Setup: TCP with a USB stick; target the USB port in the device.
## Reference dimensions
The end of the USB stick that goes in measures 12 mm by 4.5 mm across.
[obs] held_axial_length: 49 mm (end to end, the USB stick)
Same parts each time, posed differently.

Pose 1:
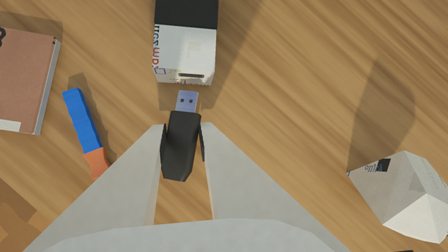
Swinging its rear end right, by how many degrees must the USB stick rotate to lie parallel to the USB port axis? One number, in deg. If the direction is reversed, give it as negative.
7

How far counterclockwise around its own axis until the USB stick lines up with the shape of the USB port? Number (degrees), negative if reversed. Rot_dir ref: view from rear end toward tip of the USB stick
-23

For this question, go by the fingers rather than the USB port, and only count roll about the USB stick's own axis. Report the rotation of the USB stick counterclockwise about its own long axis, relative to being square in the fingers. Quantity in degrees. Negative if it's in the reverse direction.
23
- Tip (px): x=189, y=92
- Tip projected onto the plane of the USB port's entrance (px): x=190, y=76
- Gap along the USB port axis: 8.8 mm

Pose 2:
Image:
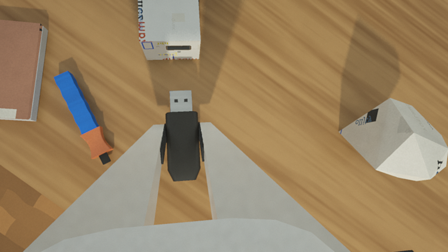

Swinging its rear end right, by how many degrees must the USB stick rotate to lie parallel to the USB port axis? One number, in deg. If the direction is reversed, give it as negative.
0

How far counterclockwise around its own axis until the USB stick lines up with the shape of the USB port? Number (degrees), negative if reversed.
0

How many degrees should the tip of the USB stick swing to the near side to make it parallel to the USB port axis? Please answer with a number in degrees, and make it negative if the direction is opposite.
0

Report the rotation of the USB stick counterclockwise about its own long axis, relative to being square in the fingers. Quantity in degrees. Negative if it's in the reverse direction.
0
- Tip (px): x=180, y=91
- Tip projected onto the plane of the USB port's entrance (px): x=178, y=47
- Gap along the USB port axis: 25.3 mm

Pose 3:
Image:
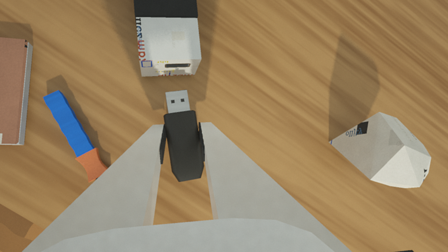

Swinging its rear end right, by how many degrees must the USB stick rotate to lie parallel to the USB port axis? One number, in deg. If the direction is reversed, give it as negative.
-4

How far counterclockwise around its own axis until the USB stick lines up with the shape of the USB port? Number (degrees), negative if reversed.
-4

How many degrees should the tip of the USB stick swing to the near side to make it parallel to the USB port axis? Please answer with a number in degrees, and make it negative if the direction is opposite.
0

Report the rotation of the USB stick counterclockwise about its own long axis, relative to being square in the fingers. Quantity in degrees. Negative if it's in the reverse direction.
-3
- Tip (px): x=176, y=91
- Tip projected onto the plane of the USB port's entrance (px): x=173, y=65
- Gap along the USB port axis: 14.9 mm
